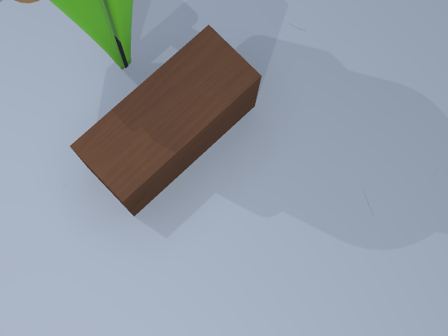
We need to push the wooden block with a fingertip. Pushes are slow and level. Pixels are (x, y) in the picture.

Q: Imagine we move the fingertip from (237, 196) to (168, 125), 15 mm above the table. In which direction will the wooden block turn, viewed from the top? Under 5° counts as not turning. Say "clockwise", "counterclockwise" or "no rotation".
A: no rotation
